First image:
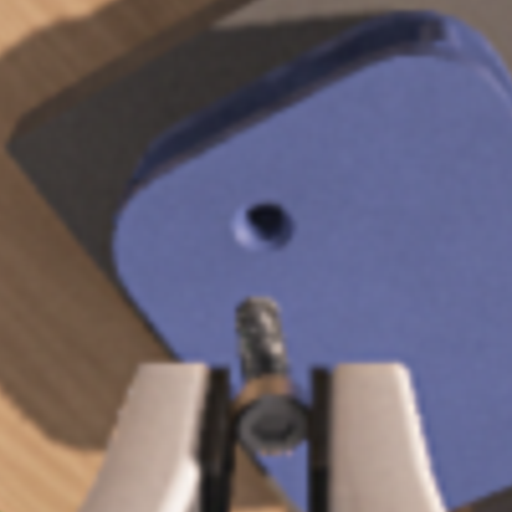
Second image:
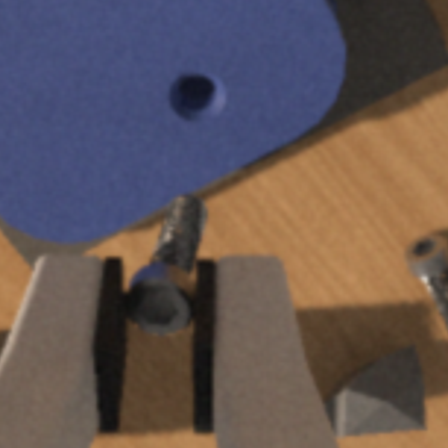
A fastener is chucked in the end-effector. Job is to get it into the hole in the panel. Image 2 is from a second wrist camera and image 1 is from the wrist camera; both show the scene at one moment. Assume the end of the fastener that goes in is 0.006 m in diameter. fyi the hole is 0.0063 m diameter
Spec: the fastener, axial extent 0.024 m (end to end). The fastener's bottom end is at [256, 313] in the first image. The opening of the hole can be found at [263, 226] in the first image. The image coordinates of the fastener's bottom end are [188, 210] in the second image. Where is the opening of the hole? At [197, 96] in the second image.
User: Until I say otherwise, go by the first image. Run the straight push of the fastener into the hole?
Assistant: Not yet. Swing the fastener's back end 9.2° left, pivoting on its leading end. Shift the fastener 1 mm left and 3 mm away from the camera. Then guide it straight in.
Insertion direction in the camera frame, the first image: [0.08, -0.63, 0.77]
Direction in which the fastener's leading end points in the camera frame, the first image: [-0.08, -0.64, 0.76]
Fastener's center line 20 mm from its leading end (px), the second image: [163, 292]
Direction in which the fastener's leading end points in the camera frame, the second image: [0.19, -0.61, 0.77]
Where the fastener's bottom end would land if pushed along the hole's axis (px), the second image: [189, 113]
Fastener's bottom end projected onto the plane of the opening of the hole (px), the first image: [271, 209]
